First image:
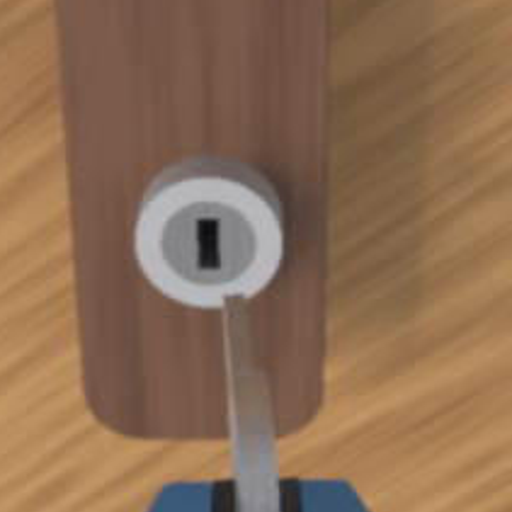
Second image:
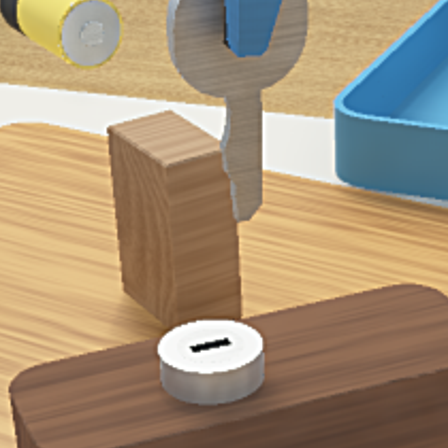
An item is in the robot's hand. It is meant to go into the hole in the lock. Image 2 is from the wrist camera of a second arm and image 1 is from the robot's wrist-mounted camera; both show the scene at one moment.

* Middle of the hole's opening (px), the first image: (208, 243)
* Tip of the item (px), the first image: (233, 309)
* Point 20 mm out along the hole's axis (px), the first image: (201, 316)
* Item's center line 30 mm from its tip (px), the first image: (248, 451)
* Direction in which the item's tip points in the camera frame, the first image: [-0.07, -0.47, 0.88]
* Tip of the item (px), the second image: (241, 218)
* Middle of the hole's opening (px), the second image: (210, 345)
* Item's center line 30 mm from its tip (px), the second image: (238, 72)
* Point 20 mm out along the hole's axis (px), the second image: (204, 256)
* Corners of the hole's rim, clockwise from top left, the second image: (188, 346), (227, 337), (232, 344), (193, 353)
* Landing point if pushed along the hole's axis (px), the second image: (248, 349)
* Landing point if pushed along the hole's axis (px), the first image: (240, 204)
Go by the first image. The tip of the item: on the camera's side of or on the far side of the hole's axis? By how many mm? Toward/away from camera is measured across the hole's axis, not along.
Camera's side, 7 mm
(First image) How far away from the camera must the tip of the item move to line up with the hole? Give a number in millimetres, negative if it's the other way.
7
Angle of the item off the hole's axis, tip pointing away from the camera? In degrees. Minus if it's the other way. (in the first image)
1
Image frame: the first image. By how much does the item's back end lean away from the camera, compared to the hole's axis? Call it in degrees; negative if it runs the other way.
-1
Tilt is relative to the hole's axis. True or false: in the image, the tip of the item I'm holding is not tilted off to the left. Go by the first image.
False
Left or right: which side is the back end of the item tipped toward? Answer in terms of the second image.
Right
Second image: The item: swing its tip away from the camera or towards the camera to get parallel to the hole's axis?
Towards
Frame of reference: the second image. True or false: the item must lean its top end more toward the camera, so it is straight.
False
